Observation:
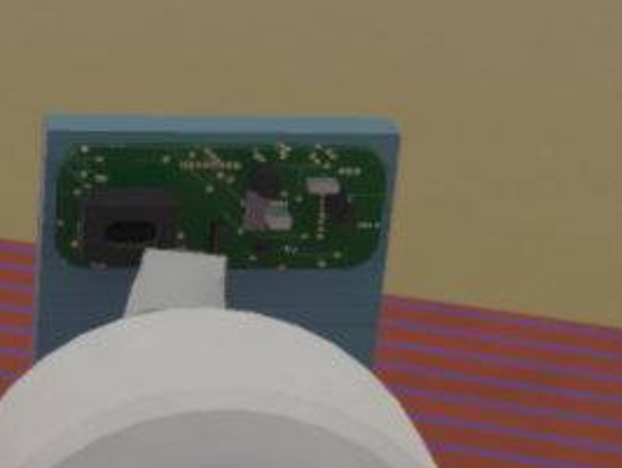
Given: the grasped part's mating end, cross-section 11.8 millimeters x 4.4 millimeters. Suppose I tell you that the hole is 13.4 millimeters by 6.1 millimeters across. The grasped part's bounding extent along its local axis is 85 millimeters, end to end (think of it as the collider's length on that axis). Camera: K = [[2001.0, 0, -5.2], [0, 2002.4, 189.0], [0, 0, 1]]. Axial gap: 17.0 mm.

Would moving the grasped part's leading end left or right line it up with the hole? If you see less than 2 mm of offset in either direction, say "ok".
Left
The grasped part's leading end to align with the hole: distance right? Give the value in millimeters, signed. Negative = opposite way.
-11.2
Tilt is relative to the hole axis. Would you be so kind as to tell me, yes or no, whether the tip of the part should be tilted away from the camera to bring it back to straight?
No
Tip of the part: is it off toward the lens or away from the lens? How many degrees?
Away from the lens, 7°
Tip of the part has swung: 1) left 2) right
2
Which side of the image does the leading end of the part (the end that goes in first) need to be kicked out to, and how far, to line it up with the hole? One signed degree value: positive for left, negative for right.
13°
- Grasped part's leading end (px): [187, 258]
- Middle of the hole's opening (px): [130, 234]
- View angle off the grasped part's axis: 23°
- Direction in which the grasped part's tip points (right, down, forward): [0.18, -0.34, 0.92]
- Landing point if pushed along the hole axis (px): [177, 230]
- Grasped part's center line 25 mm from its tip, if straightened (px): [204, 302]
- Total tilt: 14°
